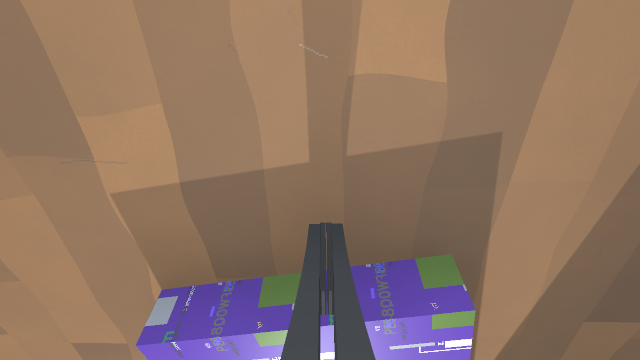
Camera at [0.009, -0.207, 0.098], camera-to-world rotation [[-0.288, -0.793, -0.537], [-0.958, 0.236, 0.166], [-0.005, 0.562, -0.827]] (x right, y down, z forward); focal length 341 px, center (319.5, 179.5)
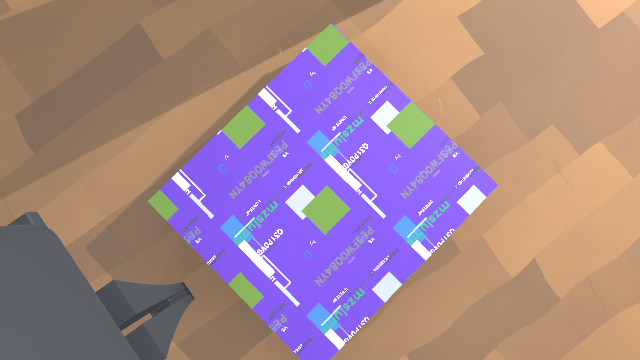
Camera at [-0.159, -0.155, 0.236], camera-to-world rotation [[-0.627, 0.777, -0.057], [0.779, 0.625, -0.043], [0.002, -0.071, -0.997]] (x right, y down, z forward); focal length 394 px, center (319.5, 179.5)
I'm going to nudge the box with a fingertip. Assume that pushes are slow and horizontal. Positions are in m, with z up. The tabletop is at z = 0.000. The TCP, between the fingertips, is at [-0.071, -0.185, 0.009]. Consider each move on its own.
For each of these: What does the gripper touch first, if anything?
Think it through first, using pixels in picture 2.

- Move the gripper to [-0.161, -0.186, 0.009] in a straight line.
Path of the gripper's tip: [181, 296] to [279, 172]
Height above the table: 0.009 m to 0.009 m
After 0.019 m, a finger hits the box at [199, 254].
Answer: The box

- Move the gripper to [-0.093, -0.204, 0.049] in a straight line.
Path of the gripper's tip: [181, 296] to [149, 252]
Height above the table: 0.009 m to 0.049 m
Nothing is in the way.
Answer: Nothing

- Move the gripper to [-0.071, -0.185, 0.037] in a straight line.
Path of the gripper's tip: [181, 296] to [161, 308]
Height above the table: 0.009 m to 0.037 m
Nothing is in the way.
Answer: Nothing
